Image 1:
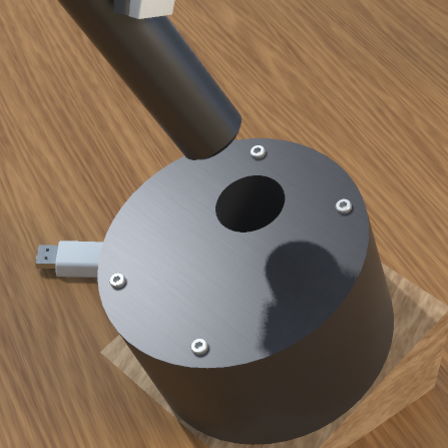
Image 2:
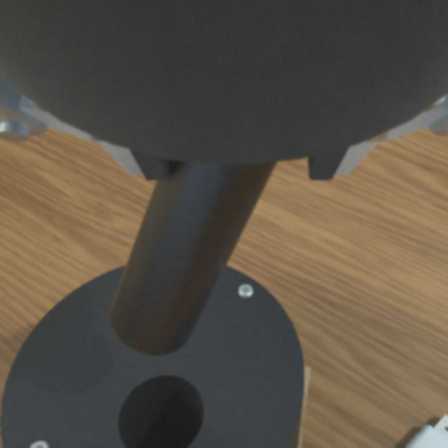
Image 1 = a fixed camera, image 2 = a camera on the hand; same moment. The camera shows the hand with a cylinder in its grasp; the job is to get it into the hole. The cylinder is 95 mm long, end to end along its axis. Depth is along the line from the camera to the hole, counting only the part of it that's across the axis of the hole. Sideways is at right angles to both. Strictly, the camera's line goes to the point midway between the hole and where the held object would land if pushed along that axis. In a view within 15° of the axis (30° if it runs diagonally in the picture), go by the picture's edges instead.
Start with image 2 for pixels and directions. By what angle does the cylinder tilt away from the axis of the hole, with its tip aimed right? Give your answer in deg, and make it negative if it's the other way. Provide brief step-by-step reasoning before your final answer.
Tip at (151, 321)
50 mm back along its center line: (210, 181)
If it were straight, that would be at (130, 170)
The difference has a component of 77.1 px right
At about 4.43 px/mm, that's 77.1 / 4.43 = 17.4 mm
Its tail end leans asin(17.4 / 50) = 20° that way, so its tip points left
So: -20
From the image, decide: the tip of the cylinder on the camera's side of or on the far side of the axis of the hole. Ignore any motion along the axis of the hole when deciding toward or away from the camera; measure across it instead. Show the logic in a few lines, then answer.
Image 2: tip at (151, 321), hole at (161, 414)
Image 1: tip at (215, 139), hole at (250, 203)
Let g be the gap along the axis, d the offset away from image 2's camera, and s the offset to the right in image 2
s ≈ 0.8 mm
In image 2 it looks 22.8 mm out along the axis: 0.52 g + 0.86 d = 22.8
In image 1 it looks 24.4 mm out along the axis: 0.66 g - 0.62 d + 0.42 s = 24.4
Solving: g = 39.1 mm, d = 2.8 mm
So: Far side
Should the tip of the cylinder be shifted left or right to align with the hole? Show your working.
Tip at (151, 321), hole at (161, 414)
Gap along the axis ≈ 39.3 mm
Pushed straight in, it lands at (162, 404)
Its miss has a component of 2.7 px right
Scale that way ≈ 3.29 px/mm
Offset = 2.7 / 3.29 = 0.8 mm
So: Left
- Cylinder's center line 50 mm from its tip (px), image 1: (126, 24)
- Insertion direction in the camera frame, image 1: [0.20, 0.56, 0.80]
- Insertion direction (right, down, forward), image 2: [0.00, 0.87, 0.49]
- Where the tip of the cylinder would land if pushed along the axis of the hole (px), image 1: (245, 209)
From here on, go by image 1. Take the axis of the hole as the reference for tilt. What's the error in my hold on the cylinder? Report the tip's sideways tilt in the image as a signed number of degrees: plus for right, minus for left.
13°
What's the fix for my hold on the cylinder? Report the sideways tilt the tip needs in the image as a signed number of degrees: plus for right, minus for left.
-13°
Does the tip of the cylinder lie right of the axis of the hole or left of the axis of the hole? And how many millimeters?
Left, 2.4 mm
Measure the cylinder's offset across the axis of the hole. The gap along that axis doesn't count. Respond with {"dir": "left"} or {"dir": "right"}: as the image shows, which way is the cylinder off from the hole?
{"dir": "left"}
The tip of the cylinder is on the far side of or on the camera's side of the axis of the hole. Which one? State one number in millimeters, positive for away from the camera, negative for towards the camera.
-2.0
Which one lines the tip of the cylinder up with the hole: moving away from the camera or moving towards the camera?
Away
